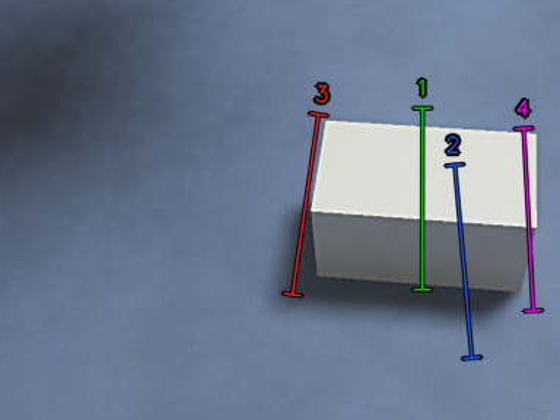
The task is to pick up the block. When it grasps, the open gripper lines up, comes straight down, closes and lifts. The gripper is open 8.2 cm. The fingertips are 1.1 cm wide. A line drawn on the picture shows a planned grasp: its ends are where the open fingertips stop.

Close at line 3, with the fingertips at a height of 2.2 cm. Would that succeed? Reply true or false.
false
